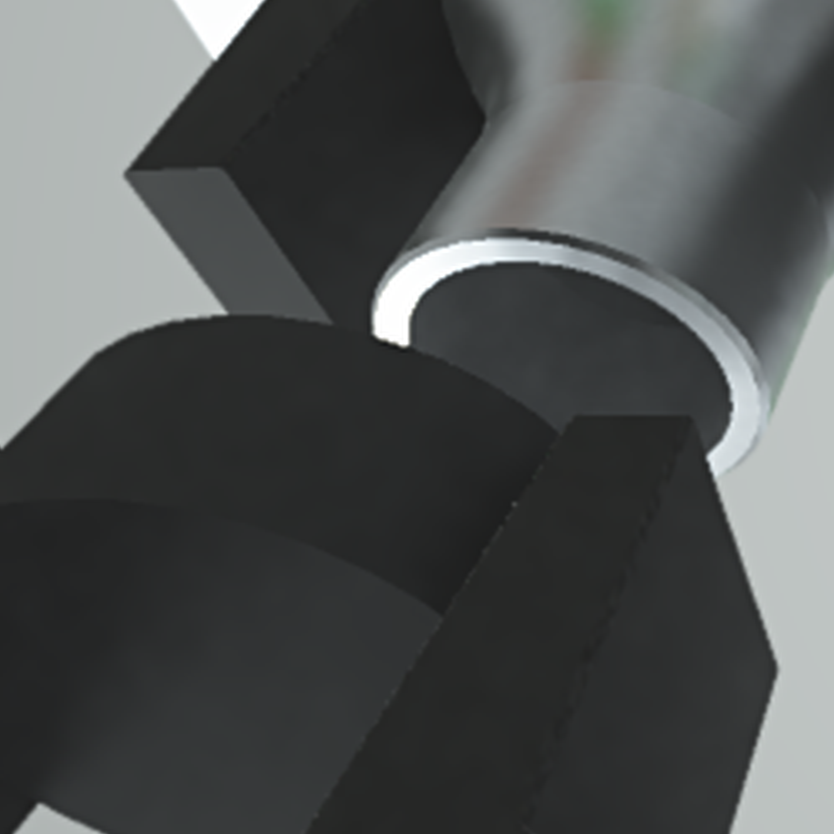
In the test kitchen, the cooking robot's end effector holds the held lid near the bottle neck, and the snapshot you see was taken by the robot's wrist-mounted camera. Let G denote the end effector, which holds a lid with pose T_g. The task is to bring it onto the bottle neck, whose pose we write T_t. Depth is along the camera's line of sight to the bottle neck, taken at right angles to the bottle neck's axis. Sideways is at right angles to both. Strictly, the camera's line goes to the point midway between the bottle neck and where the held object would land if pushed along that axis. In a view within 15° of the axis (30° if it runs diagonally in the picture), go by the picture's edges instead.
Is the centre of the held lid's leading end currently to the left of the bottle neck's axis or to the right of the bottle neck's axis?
Left

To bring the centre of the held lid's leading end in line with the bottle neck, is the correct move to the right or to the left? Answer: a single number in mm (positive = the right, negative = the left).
5.1

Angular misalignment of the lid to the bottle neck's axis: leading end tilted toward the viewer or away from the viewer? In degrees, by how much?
Away, 3.5°

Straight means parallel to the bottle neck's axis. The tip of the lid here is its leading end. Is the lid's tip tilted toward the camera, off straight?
No.

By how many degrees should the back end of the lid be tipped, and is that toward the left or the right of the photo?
2.7°, toward the right.

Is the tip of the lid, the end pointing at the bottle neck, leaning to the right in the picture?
Yes
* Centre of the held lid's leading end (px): (364, 523)
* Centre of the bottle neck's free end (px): (573, 376)
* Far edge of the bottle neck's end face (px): (516, 470)
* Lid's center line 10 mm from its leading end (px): (253, 684)
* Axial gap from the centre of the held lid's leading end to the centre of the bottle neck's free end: 11.1 mm
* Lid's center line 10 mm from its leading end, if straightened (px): (260, 694)
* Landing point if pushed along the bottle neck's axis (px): (460, 365)
